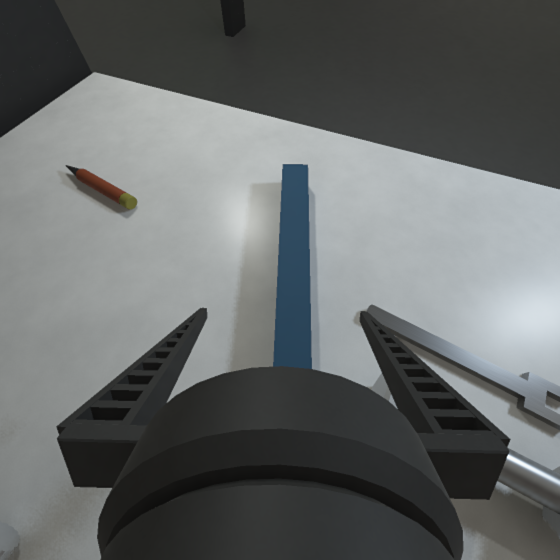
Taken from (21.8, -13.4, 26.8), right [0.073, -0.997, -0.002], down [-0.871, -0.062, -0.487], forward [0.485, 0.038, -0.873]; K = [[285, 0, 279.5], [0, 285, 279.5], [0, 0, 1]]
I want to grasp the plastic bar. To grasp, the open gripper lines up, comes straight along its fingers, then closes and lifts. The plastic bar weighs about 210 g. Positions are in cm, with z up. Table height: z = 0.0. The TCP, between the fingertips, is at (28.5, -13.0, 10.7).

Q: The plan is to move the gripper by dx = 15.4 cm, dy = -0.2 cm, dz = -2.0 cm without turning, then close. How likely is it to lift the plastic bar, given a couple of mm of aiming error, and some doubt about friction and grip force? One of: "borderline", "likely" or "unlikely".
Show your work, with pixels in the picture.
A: Open fingertips: (246, 167) and (345, 169)
Their height above the table: 8.7 cm
Way in: clear.
Between the pads: nothing. They close 7.2 cm to the side of it.
Answer: unlikely
